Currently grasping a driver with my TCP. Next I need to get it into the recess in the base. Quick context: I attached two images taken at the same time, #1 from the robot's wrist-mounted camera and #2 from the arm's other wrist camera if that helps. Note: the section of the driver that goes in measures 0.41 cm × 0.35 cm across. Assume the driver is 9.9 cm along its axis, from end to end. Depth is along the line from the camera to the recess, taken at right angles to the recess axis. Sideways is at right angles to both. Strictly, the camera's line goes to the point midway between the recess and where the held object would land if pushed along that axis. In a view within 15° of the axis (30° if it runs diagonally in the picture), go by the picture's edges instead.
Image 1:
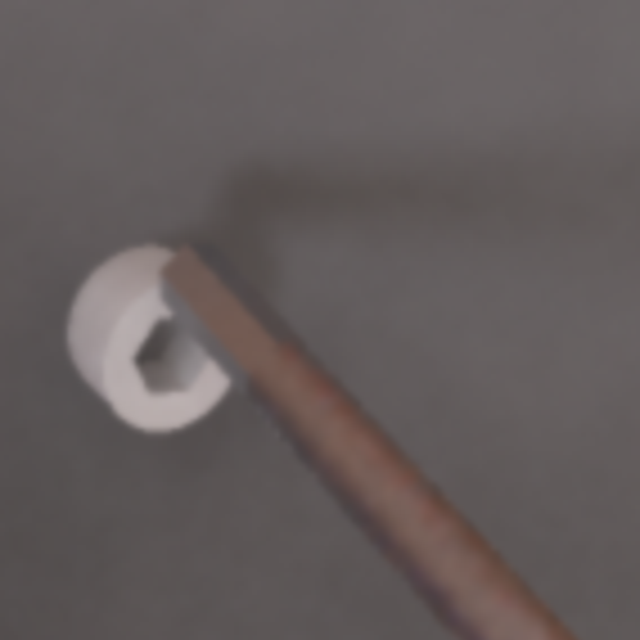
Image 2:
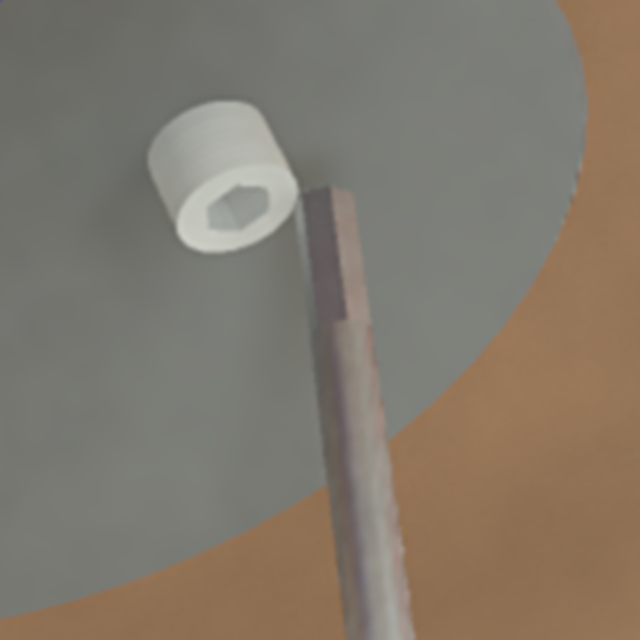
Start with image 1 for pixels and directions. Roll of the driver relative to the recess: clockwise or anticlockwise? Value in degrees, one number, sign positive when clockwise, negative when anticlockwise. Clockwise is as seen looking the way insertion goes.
11
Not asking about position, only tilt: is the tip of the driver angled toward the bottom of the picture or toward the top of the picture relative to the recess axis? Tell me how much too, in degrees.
Up, 5°
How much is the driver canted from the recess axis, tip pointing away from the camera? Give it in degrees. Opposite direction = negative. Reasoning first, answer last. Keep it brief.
If it were straight, the driver would be seen about 30° from end-on
It's seen about 48° from end-on
Its tail end leans 48 - 30 = 18° further from the camera, so its tip points nearer to the camera
Answer: -18
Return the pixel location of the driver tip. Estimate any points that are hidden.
[185, 269]
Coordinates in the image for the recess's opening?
[173, 354]
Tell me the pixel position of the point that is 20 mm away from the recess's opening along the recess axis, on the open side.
[325, 497]
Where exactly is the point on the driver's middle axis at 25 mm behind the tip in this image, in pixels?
[442, 558]
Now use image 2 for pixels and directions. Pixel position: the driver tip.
[323, 197]
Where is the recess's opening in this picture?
[238, 208]
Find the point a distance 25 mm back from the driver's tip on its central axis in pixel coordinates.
[369, 557]
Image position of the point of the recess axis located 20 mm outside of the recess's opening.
[353, 447]
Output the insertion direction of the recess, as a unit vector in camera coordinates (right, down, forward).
[-0.42, -0.73, 0.54]
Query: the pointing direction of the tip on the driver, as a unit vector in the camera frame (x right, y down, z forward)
[-0.15, -0.88, 0.45]
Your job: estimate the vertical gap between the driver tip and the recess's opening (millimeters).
1.7 mm
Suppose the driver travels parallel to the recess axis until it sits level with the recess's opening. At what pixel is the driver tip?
[313, 178]
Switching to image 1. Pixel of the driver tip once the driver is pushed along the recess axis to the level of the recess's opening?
[174, 259]
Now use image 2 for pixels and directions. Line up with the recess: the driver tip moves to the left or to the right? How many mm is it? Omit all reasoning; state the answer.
Left, 5.4 mm
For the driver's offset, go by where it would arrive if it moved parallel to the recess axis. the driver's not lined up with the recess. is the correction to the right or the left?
to the left
